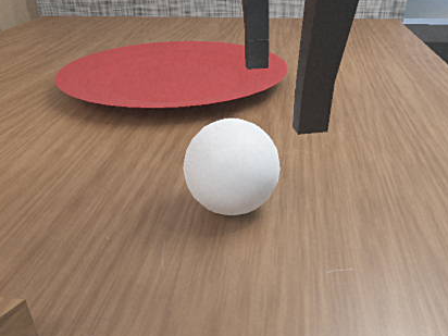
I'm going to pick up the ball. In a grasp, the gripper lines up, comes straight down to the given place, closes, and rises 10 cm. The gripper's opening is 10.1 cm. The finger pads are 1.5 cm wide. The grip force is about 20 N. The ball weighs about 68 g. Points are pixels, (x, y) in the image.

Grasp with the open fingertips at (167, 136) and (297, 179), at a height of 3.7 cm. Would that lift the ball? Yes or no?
Yes
